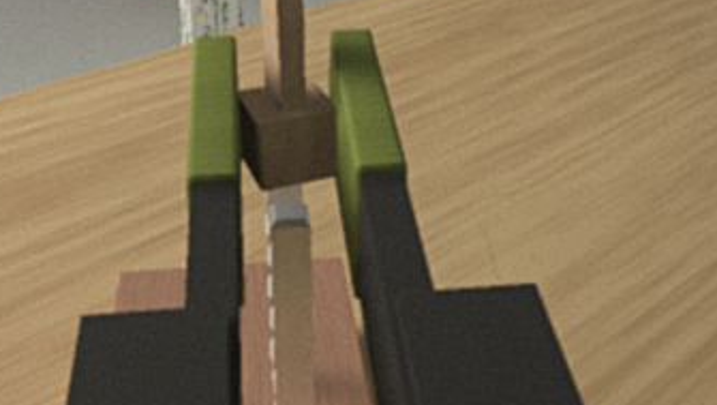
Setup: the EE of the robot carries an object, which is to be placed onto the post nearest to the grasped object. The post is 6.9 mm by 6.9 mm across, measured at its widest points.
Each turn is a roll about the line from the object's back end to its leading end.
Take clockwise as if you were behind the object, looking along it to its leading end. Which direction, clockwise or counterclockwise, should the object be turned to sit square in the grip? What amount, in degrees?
Clockwise, 14°
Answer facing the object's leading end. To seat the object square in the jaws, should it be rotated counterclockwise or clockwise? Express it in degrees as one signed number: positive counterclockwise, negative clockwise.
+14
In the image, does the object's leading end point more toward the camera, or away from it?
Away
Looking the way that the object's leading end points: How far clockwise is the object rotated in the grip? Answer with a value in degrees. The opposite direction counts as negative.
-14
